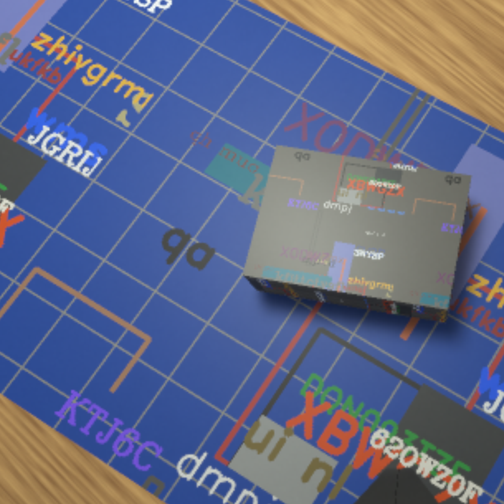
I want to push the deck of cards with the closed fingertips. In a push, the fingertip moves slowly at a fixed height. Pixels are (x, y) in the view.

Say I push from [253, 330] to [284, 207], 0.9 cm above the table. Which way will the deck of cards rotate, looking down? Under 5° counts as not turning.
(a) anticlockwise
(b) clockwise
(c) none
b
